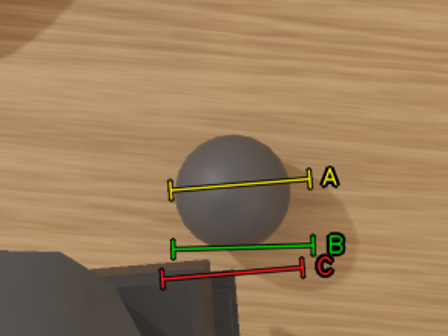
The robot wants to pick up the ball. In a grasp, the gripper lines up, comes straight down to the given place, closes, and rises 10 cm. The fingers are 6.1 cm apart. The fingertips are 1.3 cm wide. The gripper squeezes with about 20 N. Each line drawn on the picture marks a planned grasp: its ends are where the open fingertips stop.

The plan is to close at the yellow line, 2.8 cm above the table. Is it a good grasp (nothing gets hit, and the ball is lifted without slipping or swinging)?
Yes
